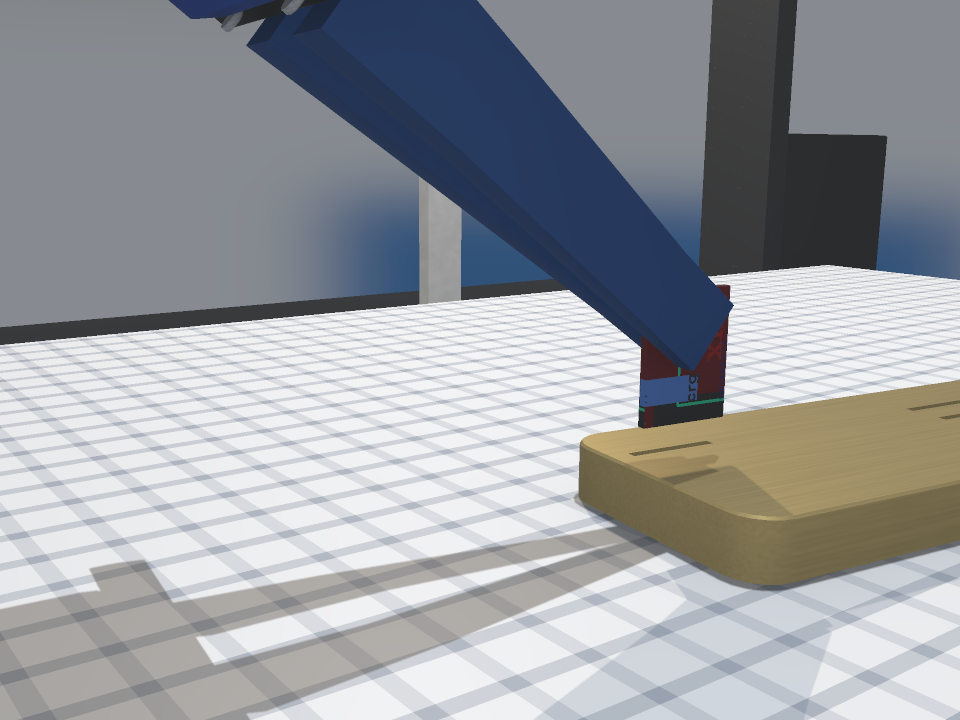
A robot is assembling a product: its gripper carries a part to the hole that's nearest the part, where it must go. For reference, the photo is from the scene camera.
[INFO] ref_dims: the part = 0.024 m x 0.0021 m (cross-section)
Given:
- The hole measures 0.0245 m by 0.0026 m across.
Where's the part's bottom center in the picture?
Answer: (681, 421)
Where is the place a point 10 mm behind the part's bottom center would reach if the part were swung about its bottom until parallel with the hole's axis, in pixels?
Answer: (683, 380)
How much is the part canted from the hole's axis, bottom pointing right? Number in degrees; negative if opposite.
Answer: 0
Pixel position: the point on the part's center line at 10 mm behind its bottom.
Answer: (683, 380)
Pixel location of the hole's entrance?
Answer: (671, 448)
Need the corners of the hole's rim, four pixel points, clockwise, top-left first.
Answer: (628, 453), (706, 440), (713, 443), (634, 456)
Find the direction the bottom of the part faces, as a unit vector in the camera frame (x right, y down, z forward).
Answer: [-0.01, 0.98, 0.20]
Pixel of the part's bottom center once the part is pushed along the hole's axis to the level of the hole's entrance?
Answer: (679, 460)
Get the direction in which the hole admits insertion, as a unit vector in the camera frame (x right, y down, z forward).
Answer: [-0.01, 0.98, 0.20]
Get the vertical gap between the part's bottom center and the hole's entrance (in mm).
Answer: 9.4 mm
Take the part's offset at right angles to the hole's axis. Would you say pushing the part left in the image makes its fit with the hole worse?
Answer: No
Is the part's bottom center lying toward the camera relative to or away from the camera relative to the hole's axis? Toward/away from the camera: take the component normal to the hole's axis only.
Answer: Toward
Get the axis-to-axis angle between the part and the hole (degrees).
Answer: 0 degrees
